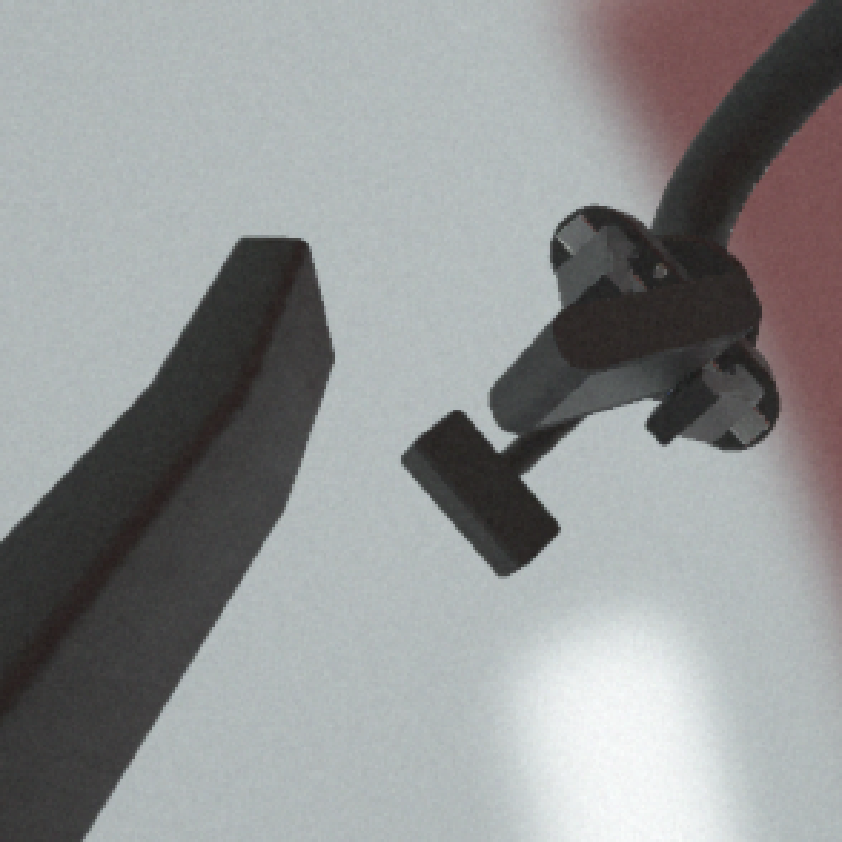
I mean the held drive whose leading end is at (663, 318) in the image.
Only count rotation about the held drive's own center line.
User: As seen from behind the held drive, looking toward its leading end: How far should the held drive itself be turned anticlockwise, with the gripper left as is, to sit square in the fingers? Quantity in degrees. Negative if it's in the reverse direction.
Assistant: -24
